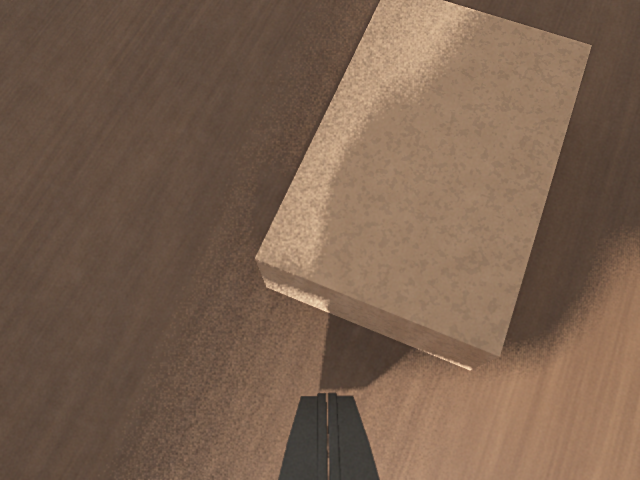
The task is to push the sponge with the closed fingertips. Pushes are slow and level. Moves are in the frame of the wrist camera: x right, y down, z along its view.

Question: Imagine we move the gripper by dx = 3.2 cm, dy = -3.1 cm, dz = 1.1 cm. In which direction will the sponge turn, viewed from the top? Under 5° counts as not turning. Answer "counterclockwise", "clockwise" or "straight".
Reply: counterclockwise

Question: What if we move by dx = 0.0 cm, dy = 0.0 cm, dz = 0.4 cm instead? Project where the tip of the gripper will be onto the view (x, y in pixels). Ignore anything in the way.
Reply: [327, 412]

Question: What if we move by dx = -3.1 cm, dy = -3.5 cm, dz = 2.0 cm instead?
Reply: [215, 266]
